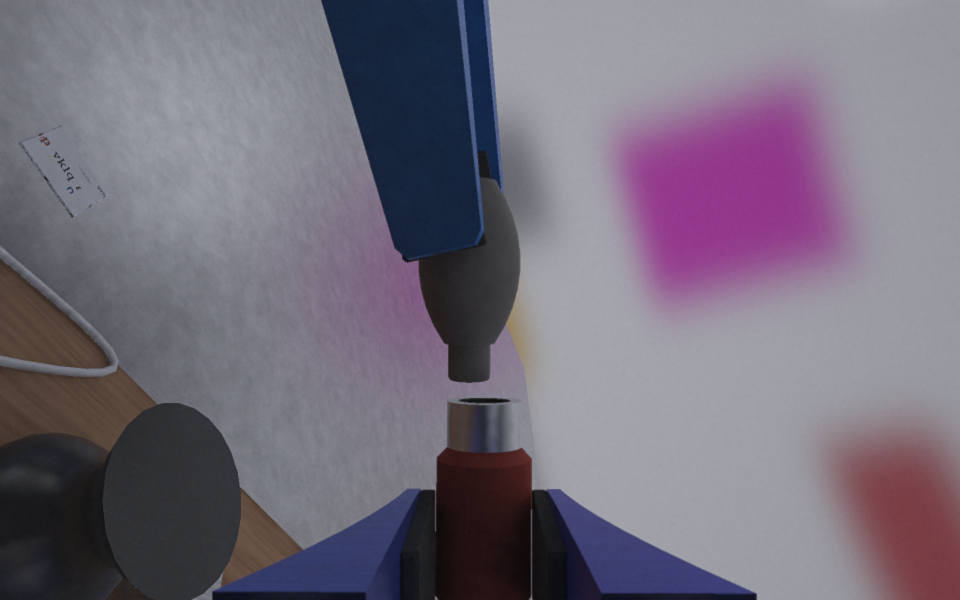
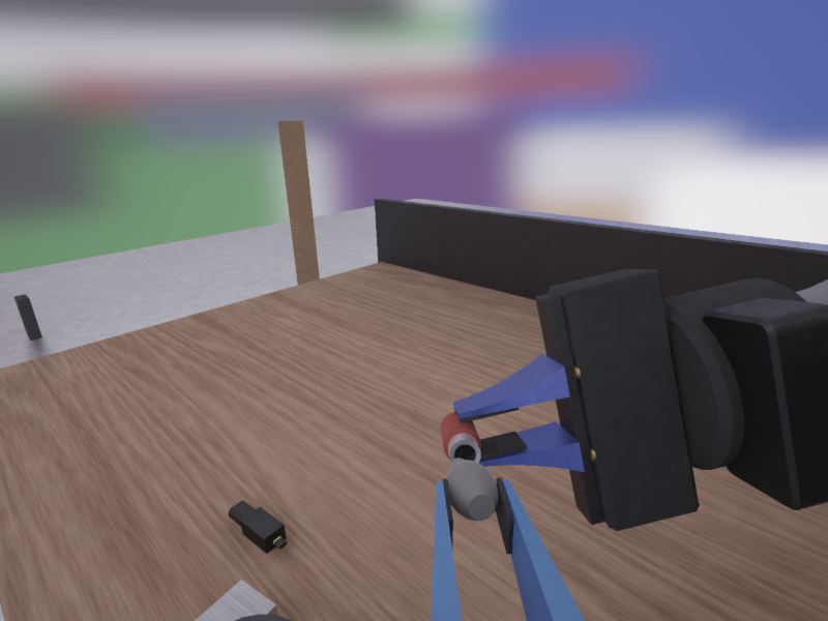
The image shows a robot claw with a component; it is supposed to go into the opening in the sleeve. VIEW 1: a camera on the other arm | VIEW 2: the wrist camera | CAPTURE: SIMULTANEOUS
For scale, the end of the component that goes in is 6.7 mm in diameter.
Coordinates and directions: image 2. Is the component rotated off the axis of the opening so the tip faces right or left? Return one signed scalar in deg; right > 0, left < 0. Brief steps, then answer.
Tip at [458, 466]
30 mm back along its center line: [480, 505]
If it were straight, that would be at [468, 508]
The difference has a component of 12.1 px right
At about 3.32 px/mm, that's 12.1 / 3.32 = 3.6 mm
Its rear end leans asin(3.6 / 30) = 7° that way, so its tip points left
Answer: -7

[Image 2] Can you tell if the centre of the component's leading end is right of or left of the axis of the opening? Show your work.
Tip at [458, 466], opening at [465, 454]
Gap along the axis ≈ 3.1 mm
Pushed straight in, it lands at [457, 463]
Its miss has a component of 9.8 px left
Scale that way ≈ 2.72 px/mm
Offset = 9.8 / 2.72 = 3.6 mm
Answer: left

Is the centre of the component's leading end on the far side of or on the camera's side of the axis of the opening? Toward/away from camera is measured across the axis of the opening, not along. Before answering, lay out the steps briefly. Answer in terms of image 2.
Image 2: tip at [458, 466], opening at [465, 454]
Image 1: tip at [469, 378], opening at [484, 400]
Let g be the gap along the axis, d the offset away from image 2's camera, and s the offset to the right in image 2
s ≈ -3.6 mm
In image 2 it looks 3.2 mm out along the axis: 0.39 g + 0.92 d + 0.02 s = 3.2
In image 1 it looks 3.4 mm out along the axis: 0.99 g - 0.01 d - 0.11 s = 3.4
Solving: g = 3.1 mm, d = 2.3 mm
Answer: far side

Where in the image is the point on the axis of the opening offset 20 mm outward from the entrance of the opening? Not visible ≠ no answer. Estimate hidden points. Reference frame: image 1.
[485, 271]

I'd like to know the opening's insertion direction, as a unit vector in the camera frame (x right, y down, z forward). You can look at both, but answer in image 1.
[-0.01, 1.00, -0.06]

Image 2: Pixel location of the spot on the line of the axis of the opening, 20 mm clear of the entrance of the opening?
[472, 478]

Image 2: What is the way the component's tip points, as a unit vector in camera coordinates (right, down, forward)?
[-0.12, -0.09, 0.99]

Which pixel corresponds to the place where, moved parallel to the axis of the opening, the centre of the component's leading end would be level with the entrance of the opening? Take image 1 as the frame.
[469, 398]
